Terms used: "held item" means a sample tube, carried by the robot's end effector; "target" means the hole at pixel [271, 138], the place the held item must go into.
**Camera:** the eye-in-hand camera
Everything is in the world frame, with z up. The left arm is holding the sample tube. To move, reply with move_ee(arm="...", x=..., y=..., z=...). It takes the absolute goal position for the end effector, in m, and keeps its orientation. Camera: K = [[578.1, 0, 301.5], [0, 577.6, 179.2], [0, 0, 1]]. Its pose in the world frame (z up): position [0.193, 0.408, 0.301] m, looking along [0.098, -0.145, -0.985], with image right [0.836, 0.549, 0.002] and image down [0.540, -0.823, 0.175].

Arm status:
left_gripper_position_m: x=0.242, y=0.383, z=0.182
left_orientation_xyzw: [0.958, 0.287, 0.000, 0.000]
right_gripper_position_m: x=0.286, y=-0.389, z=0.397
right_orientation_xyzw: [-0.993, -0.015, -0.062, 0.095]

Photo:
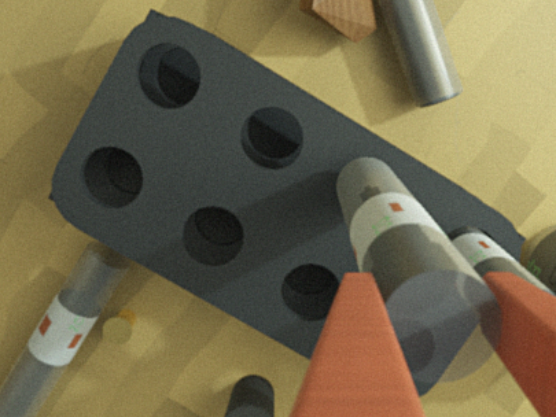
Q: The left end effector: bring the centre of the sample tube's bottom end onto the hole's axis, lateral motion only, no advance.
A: move_ee(arm="left", x=0.200, y=0.377, z=0.182)
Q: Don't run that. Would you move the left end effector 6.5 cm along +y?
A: move_ee(arm="left", x=0.242, y=0.448, z=0.182)
